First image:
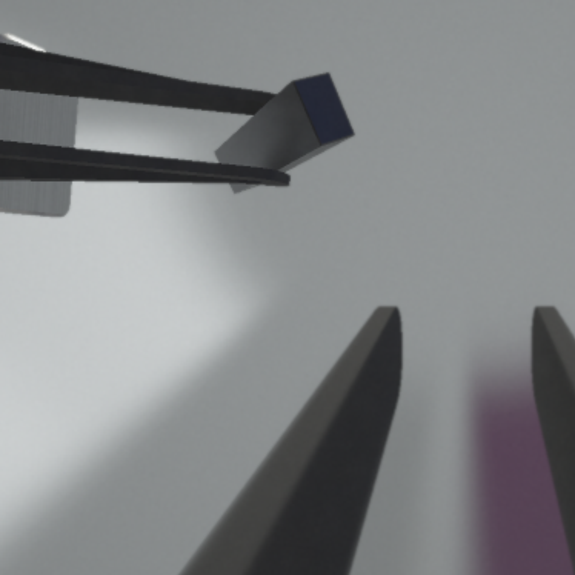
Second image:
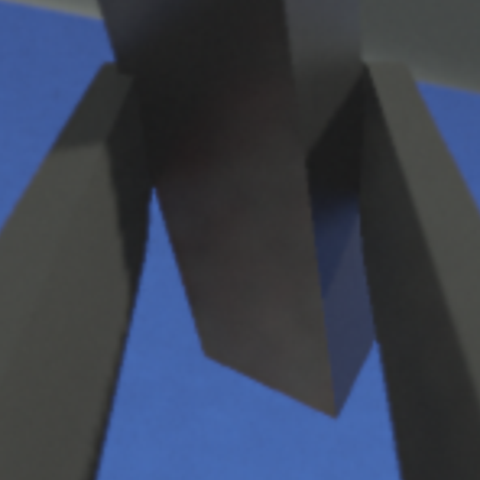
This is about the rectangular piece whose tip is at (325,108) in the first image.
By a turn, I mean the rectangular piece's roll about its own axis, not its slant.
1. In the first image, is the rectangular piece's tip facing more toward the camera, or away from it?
toward

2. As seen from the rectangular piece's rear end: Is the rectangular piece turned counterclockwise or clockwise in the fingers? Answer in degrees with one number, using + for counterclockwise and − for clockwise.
-28

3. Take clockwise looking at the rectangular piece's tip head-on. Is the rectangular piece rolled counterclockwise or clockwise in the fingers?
counterclockwise

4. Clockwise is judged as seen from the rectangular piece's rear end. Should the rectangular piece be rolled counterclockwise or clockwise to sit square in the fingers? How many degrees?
counterclockwise, 28 deg

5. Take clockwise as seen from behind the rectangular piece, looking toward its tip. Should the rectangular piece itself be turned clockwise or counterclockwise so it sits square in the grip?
counterclockwise
